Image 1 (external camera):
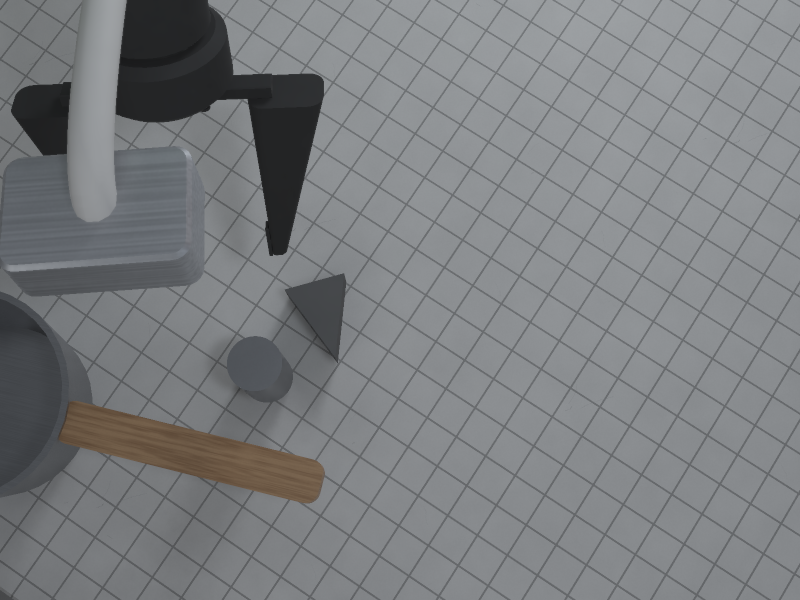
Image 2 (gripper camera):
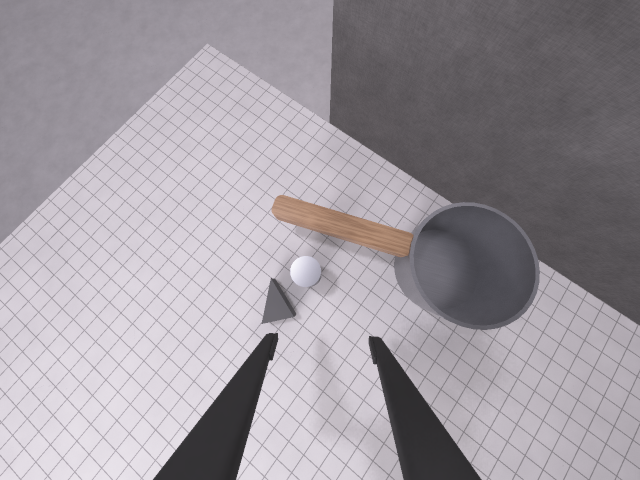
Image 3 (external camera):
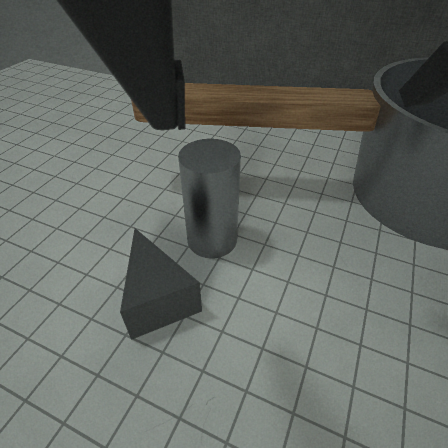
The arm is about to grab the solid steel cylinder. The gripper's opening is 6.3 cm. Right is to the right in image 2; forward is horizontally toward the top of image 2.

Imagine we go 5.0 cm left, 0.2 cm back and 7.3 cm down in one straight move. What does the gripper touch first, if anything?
Nothing
